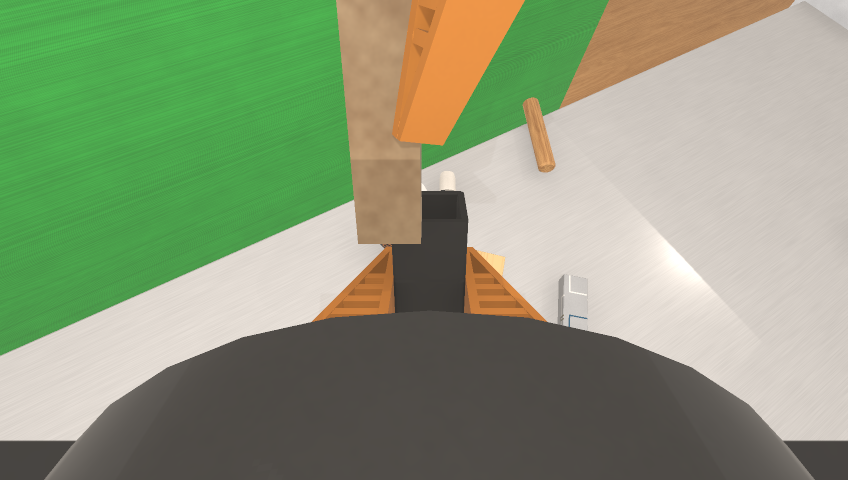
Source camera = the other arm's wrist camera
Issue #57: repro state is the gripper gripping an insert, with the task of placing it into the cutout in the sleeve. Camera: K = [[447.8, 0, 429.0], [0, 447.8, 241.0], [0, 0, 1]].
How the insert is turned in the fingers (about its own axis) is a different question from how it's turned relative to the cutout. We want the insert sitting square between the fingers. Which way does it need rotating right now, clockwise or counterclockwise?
It needs rotating counterclockwise, by 26°.

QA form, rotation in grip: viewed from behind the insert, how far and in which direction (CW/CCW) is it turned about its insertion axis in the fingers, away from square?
26° CW

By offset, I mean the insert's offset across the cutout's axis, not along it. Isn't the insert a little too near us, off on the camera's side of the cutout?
Yes

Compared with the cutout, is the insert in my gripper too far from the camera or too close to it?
It's too close to the camera.

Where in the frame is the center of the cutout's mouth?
(429, 205)

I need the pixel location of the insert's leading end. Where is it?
(391, 229)

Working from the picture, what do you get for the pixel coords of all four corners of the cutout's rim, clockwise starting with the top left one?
(401, 193), (457, 193), (460, 218), (398, 218)

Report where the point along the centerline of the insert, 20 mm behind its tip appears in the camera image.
(386, 123)

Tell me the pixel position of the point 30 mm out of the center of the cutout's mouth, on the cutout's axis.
(429, 53)

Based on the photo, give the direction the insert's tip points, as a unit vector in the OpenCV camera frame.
[0.00, 0.87, 0.49]

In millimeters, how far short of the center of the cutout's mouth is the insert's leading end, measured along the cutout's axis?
0.7 mm

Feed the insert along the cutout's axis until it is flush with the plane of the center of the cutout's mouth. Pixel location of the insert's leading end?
(391, 232)

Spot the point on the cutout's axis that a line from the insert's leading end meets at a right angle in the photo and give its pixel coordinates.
(429, 202)

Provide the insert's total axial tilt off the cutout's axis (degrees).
0
